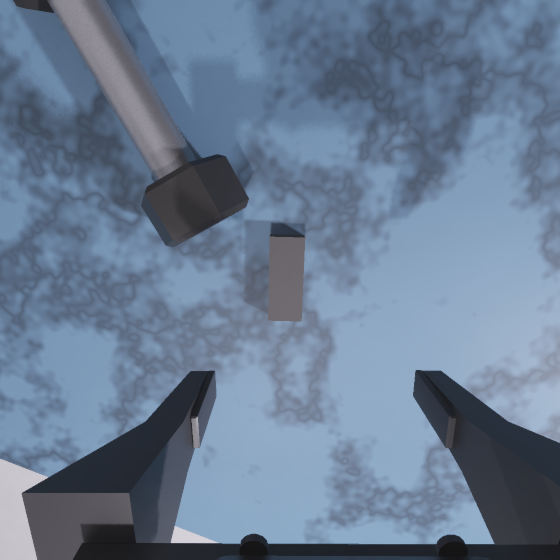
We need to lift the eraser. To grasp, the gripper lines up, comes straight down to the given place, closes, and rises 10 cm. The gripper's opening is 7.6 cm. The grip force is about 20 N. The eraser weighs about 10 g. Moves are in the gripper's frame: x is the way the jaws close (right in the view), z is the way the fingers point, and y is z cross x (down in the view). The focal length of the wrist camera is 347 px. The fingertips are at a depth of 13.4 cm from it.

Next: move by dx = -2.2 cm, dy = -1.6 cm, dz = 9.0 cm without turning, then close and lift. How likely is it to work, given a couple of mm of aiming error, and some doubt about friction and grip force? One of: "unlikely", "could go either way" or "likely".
likely
